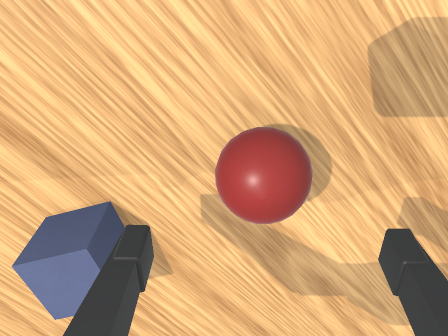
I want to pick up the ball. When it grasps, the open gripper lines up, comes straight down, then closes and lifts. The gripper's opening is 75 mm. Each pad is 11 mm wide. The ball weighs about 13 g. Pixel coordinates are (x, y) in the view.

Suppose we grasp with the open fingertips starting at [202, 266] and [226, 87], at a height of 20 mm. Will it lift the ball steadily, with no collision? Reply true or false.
false
